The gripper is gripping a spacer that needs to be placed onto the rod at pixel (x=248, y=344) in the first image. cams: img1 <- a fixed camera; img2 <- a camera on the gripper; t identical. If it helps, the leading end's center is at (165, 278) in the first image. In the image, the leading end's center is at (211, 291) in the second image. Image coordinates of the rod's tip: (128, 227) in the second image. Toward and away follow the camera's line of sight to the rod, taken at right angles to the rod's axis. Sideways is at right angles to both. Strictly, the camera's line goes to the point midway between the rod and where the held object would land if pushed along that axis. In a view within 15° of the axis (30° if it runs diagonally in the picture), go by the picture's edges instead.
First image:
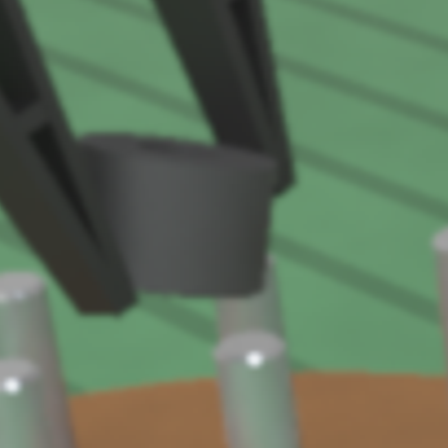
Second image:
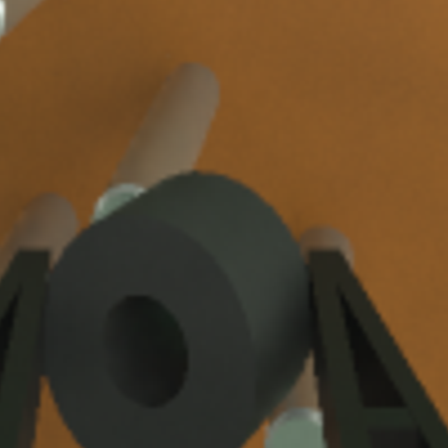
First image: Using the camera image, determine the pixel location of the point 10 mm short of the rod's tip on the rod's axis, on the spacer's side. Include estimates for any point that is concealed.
(237, 267)
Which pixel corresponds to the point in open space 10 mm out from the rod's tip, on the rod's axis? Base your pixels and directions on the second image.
(110, 265)
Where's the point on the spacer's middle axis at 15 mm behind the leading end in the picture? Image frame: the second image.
(144, 349)
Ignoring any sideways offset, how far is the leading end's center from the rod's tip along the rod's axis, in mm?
12.5 mm
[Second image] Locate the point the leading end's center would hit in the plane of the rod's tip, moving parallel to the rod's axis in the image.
(226, 241)
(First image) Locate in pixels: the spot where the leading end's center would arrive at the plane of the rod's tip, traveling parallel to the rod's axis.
(182, 376)
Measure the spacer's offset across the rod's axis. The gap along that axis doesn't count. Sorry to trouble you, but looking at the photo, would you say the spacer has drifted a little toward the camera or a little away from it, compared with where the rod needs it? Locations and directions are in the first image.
toward
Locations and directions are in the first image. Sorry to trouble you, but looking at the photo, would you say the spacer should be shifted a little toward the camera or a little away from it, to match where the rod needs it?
away
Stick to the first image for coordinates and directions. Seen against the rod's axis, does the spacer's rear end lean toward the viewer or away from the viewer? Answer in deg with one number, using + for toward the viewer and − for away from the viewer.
-10.8
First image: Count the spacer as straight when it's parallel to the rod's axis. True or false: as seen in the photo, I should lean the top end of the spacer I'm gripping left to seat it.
True
